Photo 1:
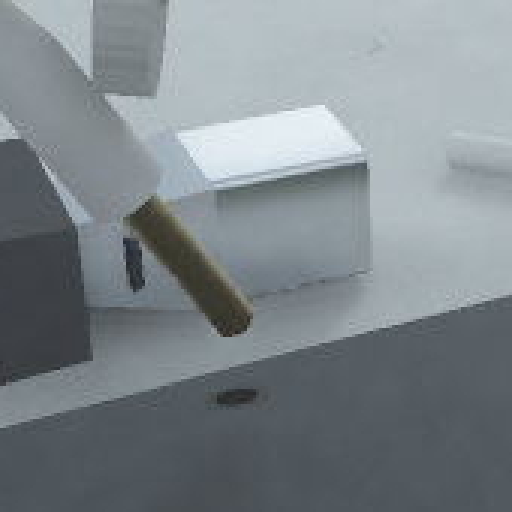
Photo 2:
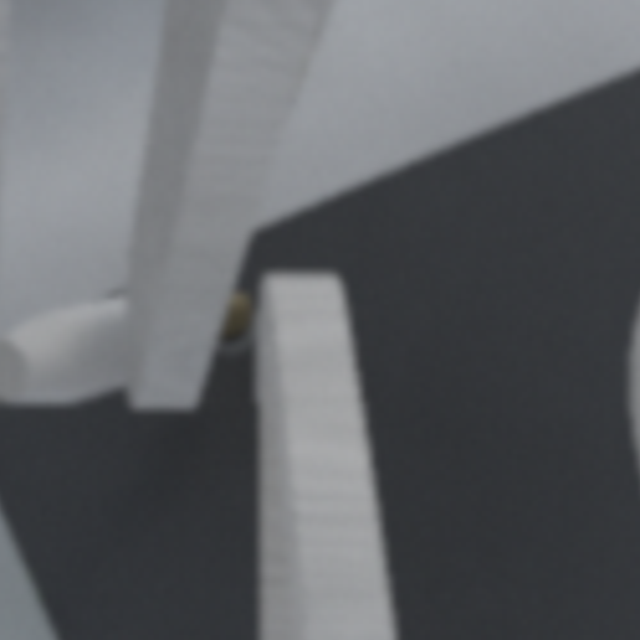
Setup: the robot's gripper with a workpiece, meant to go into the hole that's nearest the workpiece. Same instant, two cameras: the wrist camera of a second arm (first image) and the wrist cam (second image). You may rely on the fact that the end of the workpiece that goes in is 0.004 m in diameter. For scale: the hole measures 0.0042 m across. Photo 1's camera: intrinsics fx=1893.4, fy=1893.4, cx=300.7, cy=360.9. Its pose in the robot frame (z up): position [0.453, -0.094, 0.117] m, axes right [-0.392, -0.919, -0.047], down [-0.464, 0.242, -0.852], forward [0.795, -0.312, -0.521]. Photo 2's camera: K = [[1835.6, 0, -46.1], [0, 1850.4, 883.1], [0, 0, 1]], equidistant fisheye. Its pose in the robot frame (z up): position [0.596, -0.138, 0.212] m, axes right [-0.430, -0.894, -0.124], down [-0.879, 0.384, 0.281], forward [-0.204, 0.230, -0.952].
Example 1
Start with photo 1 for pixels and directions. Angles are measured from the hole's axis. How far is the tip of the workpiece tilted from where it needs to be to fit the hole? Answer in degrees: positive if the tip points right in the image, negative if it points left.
+27°
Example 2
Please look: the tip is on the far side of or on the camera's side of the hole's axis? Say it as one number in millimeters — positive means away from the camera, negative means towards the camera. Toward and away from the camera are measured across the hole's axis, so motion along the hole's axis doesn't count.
-0.5
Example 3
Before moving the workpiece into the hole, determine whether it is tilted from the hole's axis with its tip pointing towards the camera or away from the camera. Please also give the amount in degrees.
away, 16 deg
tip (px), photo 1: (240, 325)
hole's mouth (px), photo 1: (236, 396)
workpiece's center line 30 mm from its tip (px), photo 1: (44, 94)
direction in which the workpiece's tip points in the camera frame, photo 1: [0.54, 0.65, 0.54]
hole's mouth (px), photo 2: (229, 323)
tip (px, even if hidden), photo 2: (238, 312)
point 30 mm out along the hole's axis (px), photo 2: (207, 254)
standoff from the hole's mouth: 7.2 mm
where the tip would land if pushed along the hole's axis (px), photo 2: (242, 326)
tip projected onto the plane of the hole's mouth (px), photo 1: (250, 396)
